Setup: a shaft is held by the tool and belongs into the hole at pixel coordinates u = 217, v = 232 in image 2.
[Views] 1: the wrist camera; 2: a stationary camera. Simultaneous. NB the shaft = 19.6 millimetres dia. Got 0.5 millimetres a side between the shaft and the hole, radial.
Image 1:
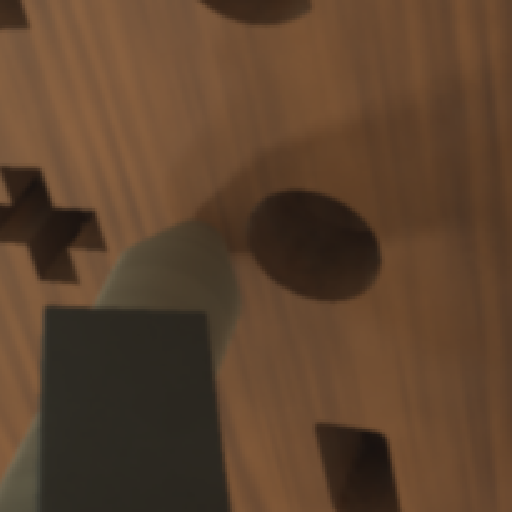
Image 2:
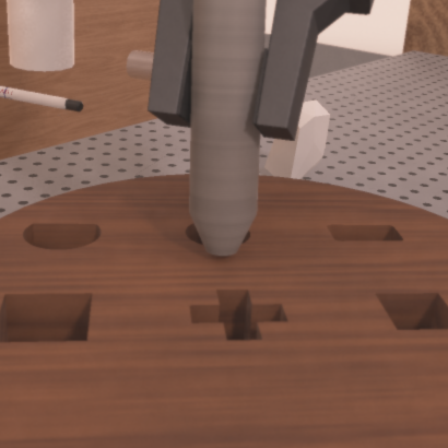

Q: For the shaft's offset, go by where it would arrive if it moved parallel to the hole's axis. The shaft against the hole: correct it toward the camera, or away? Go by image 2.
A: away
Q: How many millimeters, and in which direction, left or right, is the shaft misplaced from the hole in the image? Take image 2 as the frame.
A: 1.4 mm, right
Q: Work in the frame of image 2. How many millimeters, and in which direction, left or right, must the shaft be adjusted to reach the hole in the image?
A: 1.4 mm, left
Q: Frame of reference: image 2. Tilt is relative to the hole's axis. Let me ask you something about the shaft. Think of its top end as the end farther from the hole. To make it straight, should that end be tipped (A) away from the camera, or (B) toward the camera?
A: B
